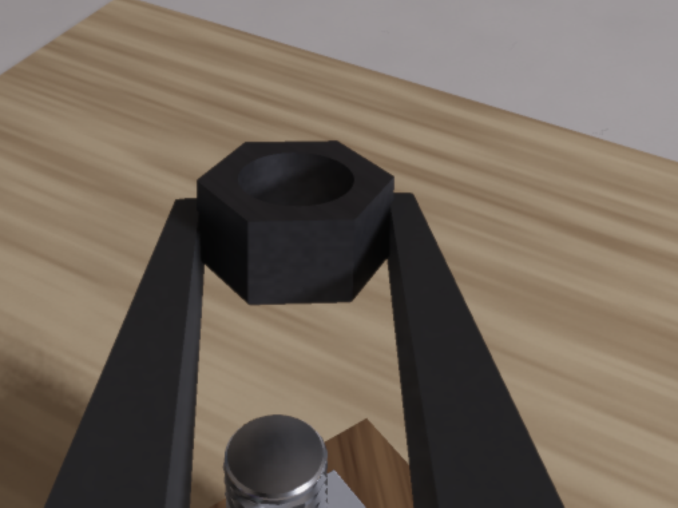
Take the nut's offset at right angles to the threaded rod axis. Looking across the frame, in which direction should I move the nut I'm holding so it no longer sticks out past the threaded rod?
To the left.
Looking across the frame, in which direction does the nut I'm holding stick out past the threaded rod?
To the right.
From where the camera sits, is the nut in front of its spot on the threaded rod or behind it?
behind
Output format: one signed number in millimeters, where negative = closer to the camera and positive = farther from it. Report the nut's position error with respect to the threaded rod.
9.6
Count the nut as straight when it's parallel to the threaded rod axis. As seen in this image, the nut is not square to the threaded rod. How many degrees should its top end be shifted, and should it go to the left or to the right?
2 degrees, to the left
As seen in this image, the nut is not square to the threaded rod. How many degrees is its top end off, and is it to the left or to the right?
2 degrees, to the right
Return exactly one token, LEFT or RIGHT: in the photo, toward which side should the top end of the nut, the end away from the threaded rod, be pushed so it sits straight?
LEFT
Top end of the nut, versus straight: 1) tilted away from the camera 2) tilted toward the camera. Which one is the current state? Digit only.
1
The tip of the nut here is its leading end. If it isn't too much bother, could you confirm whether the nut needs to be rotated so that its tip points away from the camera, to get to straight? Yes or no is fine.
Yes
